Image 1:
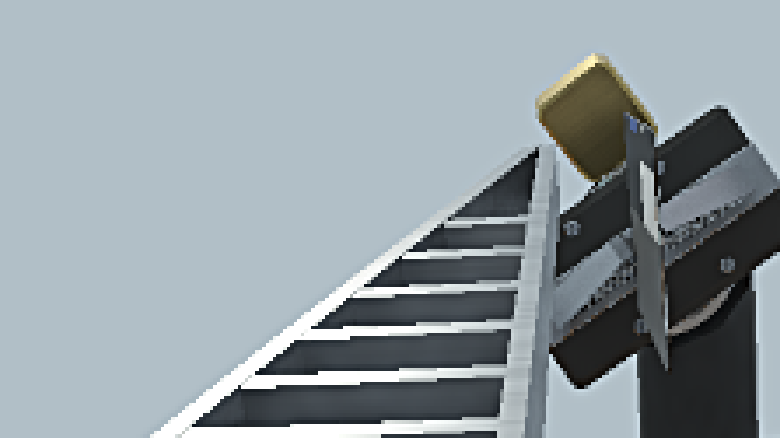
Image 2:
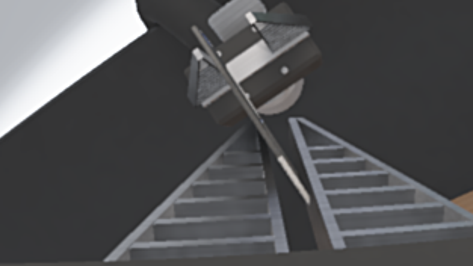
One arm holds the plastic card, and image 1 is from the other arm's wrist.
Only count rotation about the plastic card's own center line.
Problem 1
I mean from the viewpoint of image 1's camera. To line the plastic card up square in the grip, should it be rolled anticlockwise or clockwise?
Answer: anticlockwise
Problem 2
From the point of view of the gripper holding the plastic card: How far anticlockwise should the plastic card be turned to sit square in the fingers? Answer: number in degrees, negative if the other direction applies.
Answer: -31
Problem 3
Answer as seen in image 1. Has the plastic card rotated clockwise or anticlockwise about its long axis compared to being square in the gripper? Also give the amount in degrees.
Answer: 31° clockwise
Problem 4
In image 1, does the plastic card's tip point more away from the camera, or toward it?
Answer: toward
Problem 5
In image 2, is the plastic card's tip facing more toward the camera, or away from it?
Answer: away
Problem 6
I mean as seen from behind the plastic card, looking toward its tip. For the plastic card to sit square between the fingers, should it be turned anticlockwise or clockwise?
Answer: clockwise
